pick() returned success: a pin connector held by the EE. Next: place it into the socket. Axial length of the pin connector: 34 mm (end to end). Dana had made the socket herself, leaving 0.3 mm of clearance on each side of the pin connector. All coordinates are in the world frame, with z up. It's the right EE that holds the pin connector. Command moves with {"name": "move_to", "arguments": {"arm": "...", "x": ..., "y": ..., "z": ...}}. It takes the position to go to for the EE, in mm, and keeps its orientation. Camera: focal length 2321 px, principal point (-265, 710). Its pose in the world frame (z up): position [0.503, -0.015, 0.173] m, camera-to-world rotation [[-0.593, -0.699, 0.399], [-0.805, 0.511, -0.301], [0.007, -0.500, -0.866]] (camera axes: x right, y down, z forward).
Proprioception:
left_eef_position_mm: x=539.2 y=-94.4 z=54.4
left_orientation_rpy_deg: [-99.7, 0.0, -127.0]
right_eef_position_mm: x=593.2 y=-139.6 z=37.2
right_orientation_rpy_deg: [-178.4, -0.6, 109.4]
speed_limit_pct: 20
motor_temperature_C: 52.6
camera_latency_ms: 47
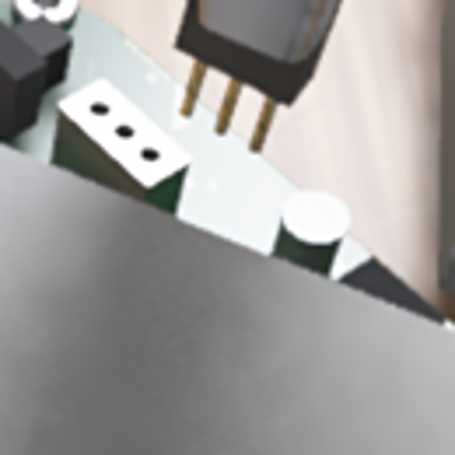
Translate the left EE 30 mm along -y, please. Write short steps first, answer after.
Now at x=539.2 y=-94.4 z=54.4
Move by x=0.0 y=-30.0 z=0.0
x: 539.2 + 0.0 = 539.2
y: -94.4 - 30.0 = -124.4
z: 54.4 + 0.0 = 54.4
Answer: {"name": "move_to", "arguments": {"arm": "left", "x": 539.2, "y": -124.4, "z": 54.4}}
